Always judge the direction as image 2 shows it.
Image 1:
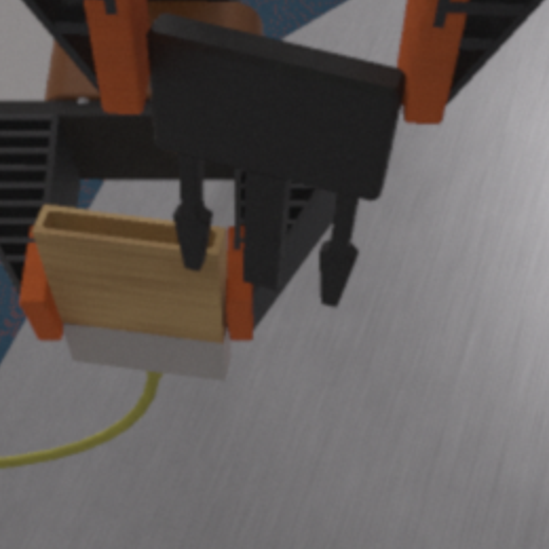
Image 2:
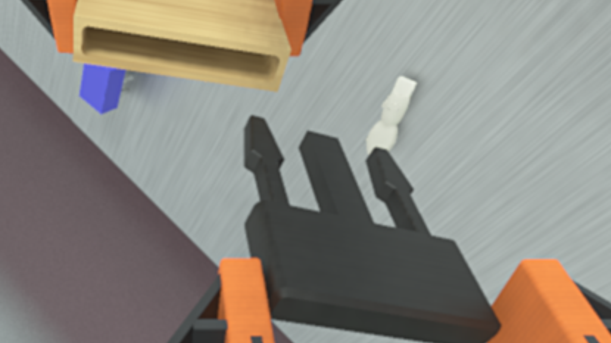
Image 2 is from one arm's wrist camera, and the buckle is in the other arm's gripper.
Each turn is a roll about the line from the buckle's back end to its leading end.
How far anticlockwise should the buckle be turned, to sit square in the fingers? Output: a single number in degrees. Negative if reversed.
16
